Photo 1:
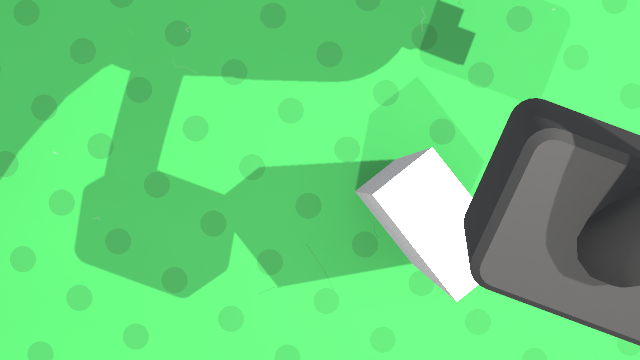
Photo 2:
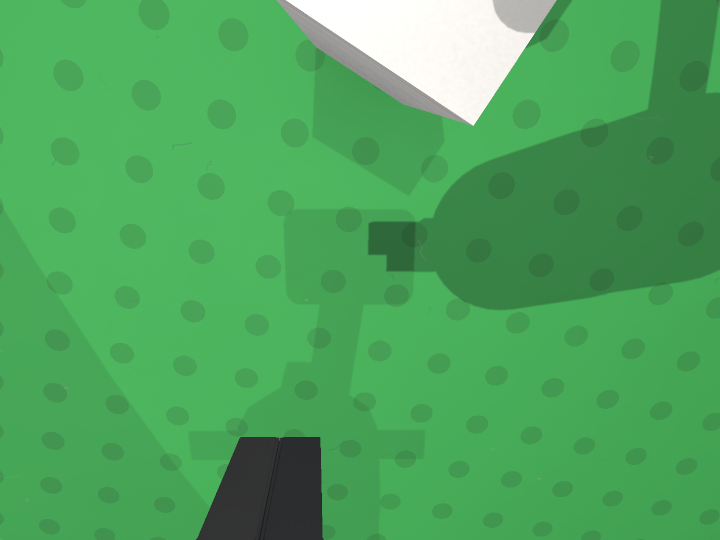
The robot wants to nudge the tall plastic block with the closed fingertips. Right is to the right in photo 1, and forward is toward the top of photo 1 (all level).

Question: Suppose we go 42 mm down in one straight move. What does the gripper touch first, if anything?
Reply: Nothing
